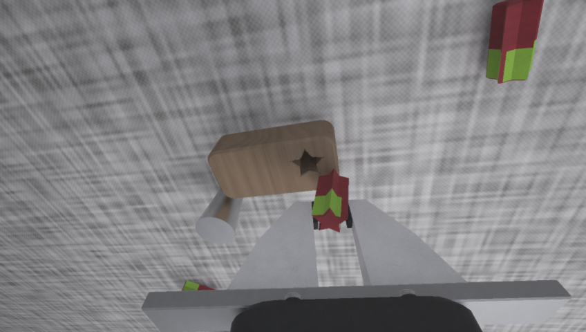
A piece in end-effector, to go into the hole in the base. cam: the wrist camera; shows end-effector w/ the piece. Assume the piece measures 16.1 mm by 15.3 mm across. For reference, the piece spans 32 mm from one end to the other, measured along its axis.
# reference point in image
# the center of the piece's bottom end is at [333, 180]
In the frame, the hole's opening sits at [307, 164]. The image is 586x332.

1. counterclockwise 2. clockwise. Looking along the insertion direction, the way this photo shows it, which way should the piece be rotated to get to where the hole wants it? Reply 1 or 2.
1

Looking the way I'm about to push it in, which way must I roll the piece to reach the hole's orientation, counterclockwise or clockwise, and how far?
Counterclockwise, 8°.

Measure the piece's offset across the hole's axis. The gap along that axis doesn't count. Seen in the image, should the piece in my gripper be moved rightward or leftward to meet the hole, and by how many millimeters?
Leftward, 14.3 mm

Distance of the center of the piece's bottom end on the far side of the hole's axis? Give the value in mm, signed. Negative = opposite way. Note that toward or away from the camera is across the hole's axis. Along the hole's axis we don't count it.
8.7

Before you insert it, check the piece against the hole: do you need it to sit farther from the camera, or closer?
Closer

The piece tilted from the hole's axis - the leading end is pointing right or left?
Right

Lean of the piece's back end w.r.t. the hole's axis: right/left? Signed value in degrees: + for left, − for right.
6
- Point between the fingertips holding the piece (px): [329, 203]
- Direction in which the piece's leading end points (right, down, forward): [0.19, -0.55, 0.81]
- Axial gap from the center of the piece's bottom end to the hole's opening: 2.6 mm
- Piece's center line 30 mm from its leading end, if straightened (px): [336, 220]
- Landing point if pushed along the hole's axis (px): [333, 177]
